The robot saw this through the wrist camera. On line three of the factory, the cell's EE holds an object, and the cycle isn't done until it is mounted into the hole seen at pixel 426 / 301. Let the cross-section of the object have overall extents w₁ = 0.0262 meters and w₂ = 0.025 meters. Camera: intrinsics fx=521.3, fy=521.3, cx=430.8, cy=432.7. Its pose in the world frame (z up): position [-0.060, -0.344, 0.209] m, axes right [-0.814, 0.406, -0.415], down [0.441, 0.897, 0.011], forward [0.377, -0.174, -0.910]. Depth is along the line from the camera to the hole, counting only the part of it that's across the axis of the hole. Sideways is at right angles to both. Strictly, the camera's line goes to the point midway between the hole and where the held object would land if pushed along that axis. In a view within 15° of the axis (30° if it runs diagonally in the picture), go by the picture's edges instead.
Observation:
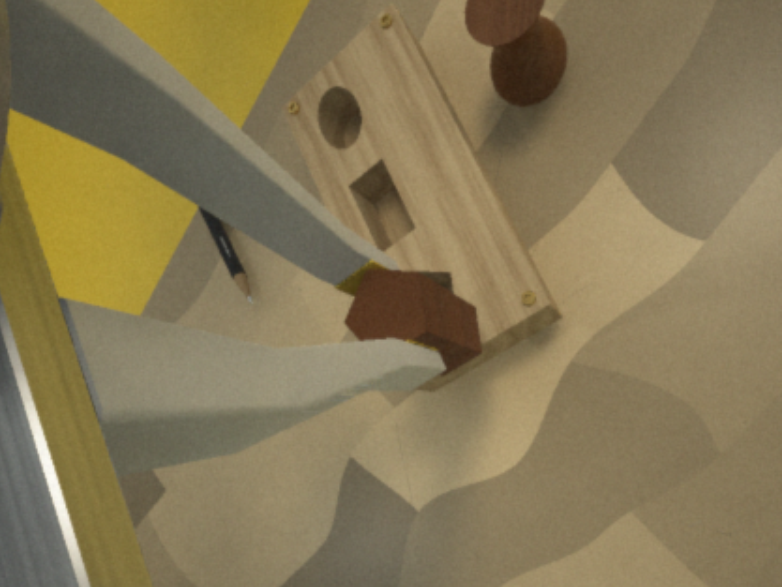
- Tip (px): (449, 337)
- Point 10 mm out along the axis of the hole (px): (414, 295)
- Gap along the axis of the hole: 13.4 mm
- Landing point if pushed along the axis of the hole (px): (463, 342)
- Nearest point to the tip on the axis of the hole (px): (410, 293)
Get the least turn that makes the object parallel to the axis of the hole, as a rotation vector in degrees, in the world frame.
[0, 0, 0]
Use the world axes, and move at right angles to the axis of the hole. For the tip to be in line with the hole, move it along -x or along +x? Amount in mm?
+x, 6.1 mm
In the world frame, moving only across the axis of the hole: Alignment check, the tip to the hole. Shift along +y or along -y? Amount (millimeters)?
-y, 21.9 mm
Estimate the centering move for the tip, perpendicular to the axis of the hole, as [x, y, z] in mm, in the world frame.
[6.1, -21.9, 0.0]
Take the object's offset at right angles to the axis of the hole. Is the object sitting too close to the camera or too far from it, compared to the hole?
Too close
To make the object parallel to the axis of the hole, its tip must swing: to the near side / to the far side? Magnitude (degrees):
0.0°
